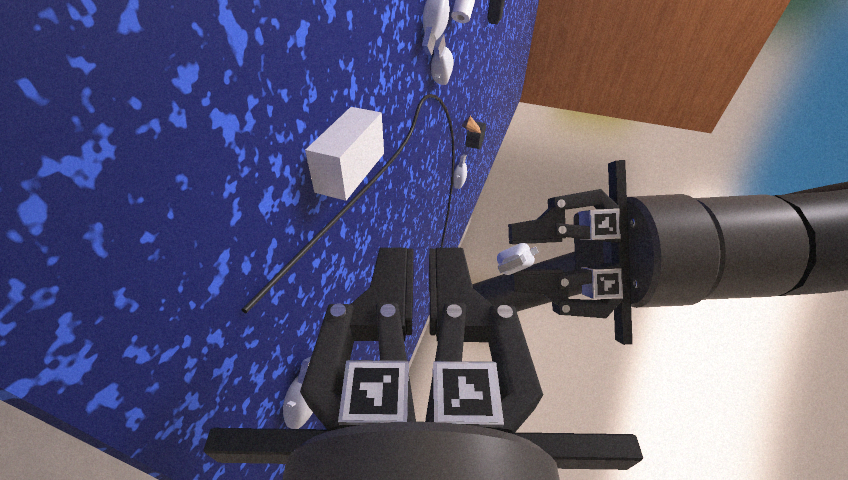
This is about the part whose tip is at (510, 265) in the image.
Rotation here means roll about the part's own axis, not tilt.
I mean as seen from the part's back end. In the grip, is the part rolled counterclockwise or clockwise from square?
clockwise
